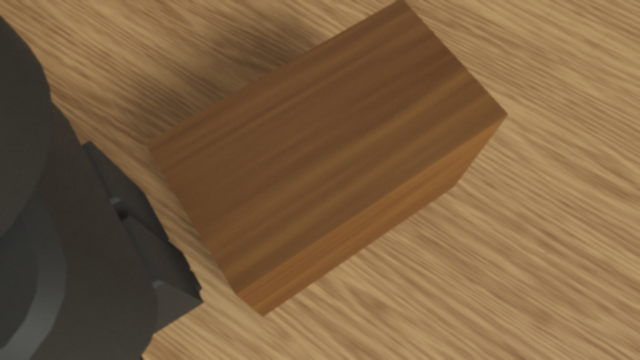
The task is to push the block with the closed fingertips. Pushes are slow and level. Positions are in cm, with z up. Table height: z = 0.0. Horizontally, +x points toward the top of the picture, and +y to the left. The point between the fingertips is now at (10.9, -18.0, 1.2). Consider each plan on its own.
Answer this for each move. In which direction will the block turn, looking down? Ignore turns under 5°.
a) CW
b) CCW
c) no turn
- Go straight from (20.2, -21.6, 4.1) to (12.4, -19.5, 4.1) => b
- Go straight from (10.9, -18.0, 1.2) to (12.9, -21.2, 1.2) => c
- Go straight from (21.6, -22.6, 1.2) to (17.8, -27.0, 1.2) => a
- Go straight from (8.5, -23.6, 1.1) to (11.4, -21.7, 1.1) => a
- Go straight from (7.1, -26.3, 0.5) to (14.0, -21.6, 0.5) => a
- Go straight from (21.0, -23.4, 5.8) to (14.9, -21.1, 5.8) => b
